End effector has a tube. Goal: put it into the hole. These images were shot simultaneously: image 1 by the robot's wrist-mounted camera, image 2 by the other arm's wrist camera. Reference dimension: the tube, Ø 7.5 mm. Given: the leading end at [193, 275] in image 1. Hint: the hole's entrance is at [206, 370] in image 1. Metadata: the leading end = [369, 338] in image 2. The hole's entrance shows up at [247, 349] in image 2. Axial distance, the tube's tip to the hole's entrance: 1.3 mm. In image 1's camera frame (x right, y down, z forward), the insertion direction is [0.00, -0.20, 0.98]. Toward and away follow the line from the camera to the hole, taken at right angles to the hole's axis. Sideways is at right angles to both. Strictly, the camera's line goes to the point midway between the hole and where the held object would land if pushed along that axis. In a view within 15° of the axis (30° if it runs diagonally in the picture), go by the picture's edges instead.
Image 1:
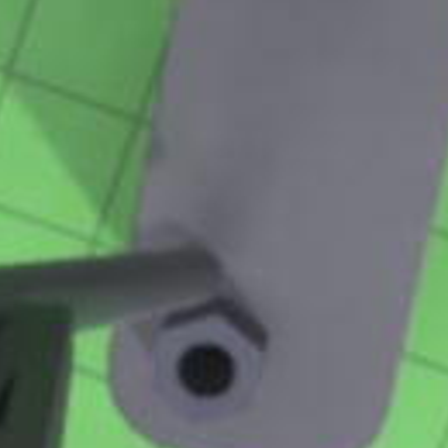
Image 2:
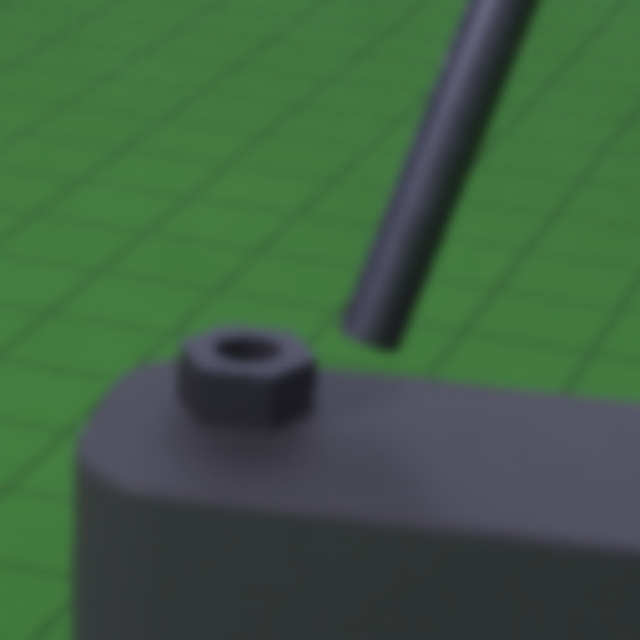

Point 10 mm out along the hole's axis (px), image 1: [195, 402]
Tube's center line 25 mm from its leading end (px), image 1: [146, 283]
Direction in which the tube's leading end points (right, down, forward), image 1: [0.06, 0.11, 0.99]
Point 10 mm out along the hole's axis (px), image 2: [251, 265]
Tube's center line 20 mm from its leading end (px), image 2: [434, 175]
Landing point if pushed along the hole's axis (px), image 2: [368, 349]
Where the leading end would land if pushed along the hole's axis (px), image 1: [194, 272]
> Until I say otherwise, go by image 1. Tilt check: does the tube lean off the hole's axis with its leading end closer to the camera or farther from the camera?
Farther
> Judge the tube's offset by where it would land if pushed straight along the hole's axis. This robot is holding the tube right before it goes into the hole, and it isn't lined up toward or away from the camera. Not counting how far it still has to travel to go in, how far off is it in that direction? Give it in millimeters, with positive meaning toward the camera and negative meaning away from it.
+12.2 mm
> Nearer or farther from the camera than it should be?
nearer
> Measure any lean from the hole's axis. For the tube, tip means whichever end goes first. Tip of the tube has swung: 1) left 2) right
2
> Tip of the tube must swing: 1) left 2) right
1
